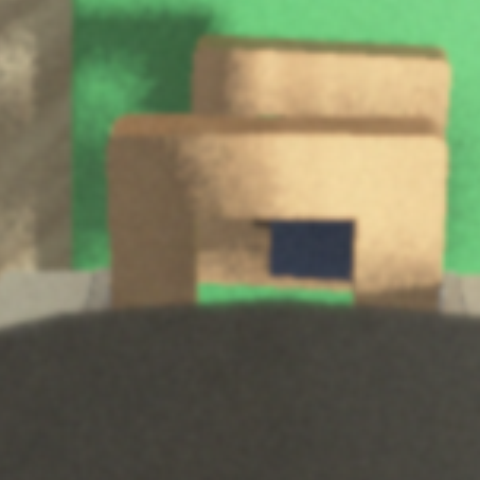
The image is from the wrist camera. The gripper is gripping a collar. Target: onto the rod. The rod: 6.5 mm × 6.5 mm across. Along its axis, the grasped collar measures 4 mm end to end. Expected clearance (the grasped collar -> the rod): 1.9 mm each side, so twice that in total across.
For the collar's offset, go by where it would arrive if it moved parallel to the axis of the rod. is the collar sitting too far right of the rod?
no

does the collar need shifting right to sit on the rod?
yes

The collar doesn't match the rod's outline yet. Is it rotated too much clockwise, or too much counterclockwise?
It's rotated too much counterclockwise.

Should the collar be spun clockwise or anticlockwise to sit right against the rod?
clockwise

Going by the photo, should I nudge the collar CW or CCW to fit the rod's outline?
Nudge it 2° CW.

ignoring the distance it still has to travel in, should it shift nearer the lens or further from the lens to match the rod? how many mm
further from the lens, 5.2 mm
